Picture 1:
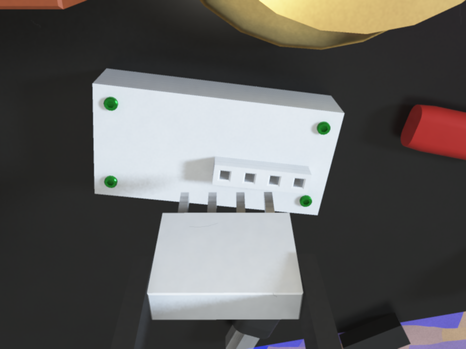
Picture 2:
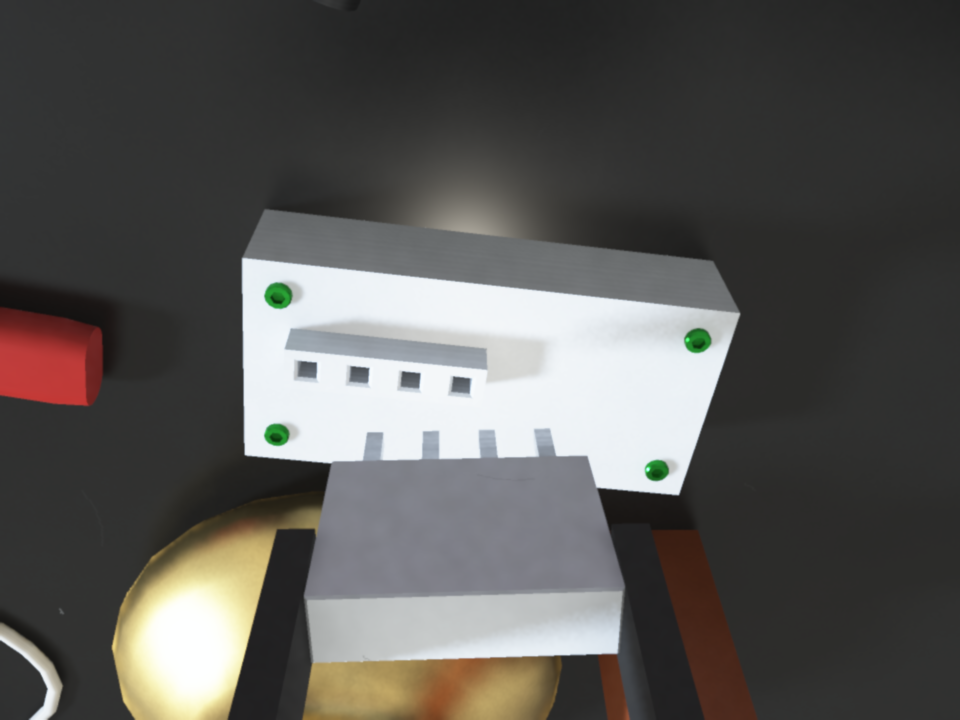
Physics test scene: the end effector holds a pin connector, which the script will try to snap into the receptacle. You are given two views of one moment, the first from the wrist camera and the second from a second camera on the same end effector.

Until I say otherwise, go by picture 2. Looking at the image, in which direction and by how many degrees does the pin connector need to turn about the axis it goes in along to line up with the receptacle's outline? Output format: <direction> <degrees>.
clockwise 8
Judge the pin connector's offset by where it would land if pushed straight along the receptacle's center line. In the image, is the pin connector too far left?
No
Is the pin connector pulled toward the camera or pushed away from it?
pushed
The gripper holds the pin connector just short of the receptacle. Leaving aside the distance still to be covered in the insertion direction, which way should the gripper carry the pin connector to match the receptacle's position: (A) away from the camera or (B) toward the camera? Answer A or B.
B
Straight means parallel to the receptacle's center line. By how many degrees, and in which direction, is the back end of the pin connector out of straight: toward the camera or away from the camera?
8°, toward the camera
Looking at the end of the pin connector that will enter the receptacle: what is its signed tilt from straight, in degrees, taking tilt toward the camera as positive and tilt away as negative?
-8°
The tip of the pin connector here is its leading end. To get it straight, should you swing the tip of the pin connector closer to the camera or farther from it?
closer
